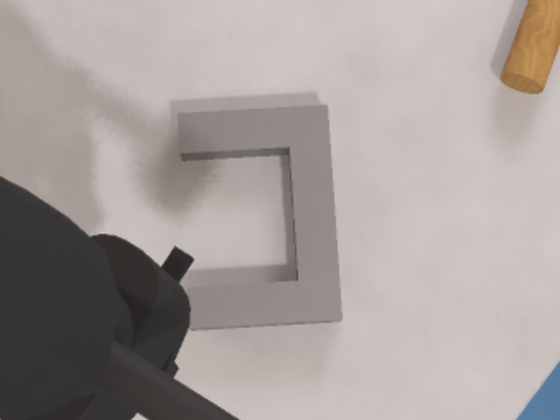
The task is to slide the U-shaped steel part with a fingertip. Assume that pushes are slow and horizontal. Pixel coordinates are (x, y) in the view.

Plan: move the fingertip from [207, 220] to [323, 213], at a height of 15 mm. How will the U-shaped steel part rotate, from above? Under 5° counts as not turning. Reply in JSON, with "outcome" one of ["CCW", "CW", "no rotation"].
{"outcome": "no rotation"}
